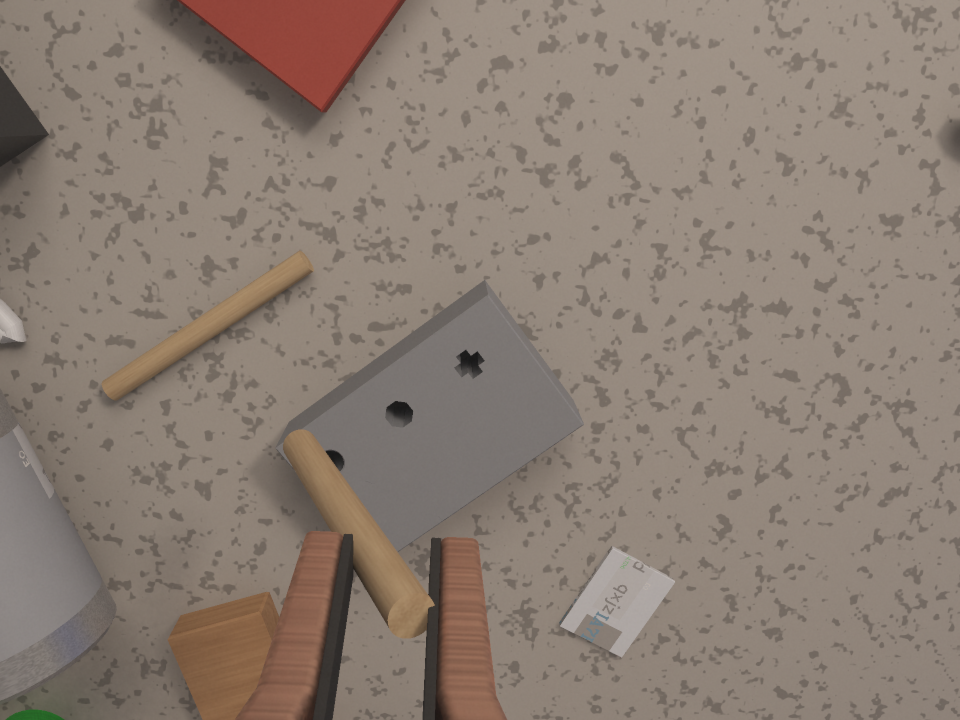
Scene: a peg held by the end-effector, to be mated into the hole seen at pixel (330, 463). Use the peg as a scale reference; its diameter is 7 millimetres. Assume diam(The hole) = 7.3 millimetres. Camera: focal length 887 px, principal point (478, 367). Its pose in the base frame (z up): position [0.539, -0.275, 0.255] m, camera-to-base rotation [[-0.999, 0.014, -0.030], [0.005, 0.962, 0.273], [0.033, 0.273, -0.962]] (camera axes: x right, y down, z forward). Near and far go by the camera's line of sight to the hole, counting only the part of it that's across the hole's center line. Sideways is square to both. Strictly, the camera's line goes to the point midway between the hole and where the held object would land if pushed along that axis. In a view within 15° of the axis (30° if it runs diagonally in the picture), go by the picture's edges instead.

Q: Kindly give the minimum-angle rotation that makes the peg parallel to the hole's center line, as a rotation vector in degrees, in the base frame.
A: [1, 22, 0]

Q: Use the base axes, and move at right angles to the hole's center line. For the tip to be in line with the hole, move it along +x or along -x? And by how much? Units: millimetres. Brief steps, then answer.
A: Move right ≈ 8.3 mm, along [-0.92, 0.38, 0.00]
Move farther from the camera ≈ 26.2 mm, along [0.38, 0.92, 0.00]
x: 8.3 × -0.92 + 26.2 × 0.38 = 2.3 mm
Answer: +x, 2.3 mm

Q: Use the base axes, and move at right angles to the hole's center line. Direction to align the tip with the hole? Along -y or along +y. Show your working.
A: Move right ≈ 8.3 mm, along [-0.92, 0.38, 0.00]
Move farther from the camera ≈ 26.2 mm, along [0.38, 0.92, 0.00]
y: 8.3 × 0.38 + 26.2 × 0.92 = 27.3 mm
Answer: +y

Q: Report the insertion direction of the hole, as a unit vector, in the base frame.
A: [0.00, 0.00, -1.00]

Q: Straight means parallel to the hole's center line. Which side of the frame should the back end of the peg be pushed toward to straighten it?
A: Left

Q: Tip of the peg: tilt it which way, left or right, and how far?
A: 20° to the right

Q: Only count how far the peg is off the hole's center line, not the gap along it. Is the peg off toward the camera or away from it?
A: toward

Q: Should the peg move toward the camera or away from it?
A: away
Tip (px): (299, 445)
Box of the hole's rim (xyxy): [317, 450, 343, 475]
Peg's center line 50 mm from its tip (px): (369, 551)
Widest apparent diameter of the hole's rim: 26 px
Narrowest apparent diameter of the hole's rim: 24 px
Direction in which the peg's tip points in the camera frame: [-0.40, -0.26, 0.88]
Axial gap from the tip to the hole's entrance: 58.0 mm
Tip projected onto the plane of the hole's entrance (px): (334, 368)
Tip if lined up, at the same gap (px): (296, 564)
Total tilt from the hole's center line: 22 deg
